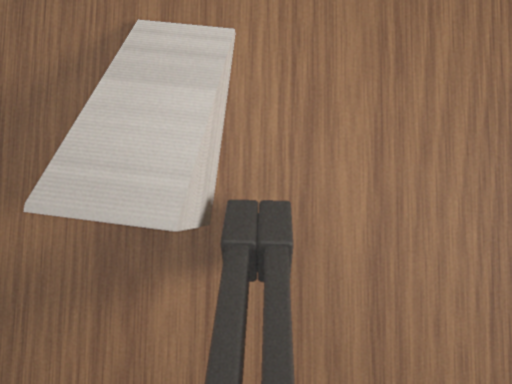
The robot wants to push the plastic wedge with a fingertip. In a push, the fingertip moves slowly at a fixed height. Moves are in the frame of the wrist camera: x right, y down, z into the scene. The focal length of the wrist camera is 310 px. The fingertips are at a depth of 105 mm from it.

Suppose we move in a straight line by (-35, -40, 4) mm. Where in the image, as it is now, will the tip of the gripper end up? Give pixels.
(158, 105)

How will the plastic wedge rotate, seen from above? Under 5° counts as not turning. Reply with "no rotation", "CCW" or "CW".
CCW

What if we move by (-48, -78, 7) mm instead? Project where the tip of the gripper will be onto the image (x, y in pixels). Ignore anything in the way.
(124, 2)

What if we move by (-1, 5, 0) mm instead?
(256, 236)

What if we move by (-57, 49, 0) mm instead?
(91, 366)
